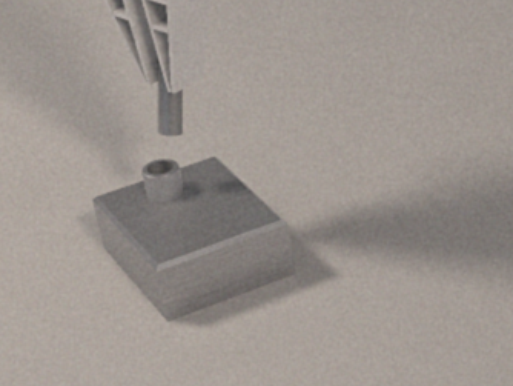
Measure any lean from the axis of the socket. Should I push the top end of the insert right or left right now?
Left
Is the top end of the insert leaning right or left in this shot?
Right.
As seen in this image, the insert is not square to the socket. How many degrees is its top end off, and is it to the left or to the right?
11 degrees, to the right
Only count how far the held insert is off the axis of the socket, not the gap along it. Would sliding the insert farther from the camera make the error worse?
Yes
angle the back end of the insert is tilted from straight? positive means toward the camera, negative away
-9°
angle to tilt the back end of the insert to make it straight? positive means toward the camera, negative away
+9°
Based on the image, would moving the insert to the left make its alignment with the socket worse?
No
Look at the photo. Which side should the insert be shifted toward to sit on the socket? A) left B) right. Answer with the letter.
A
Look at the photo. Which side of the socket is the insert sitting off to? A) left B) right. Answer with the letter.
B
